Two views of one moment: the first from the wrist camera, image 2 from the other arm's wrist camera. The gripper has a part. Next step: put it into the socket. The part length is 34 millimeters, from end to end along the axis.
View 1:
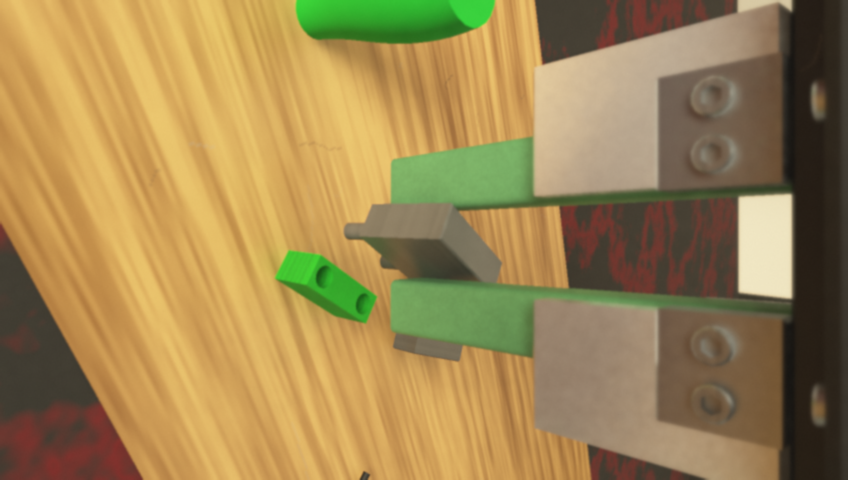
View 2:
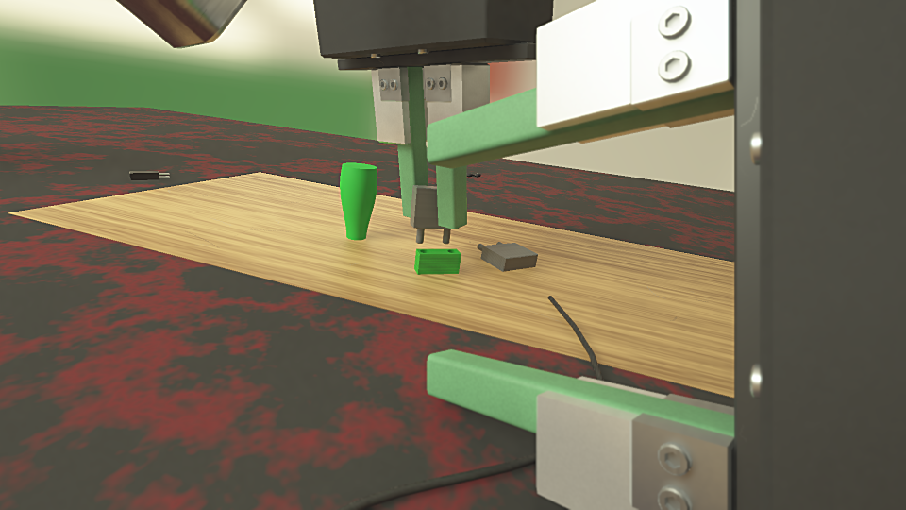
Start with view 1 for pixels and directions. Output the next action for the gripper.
Swing the part's tail end 3 degrees down in the image, pivoting on its tip. Move the part 12.5 mm down in the image and 5.1 mm towards the camera. Then slide it straight in.
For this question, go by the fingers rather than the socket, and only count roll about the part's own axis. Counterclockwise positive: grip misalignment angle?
-29°
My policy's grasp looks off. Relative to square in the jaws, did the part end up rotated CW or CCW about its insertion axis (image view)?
CW
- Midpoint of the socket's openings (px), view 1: (344, 291)
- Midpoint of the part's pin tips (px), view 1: (366, 246)
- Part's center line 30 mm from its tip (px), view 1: (461, 251)
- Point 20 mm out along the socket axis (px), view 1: (403, 302)
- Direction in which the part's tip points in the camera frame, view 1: [-0.81, -0.03, 0.58]
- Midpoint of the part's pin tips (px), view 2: (432, 243)
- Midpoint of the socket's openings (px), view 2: (438, 251)
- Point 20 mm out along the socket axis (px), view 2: (442, 218)
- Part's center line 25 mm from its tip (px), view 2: (436, 202)
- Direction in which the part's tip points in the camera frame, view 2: [-0.11, 0.95, 0.29]
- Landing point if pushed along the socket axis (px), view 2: (432, 243)
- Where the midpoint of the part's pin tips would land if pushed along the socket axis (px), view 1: (365, 246)
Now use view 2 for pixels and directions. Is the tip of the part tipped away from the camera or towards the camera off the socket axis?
Towards
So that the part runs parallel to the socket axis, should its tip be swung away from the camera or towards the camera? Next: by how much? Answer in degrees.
Away, 3 degrees
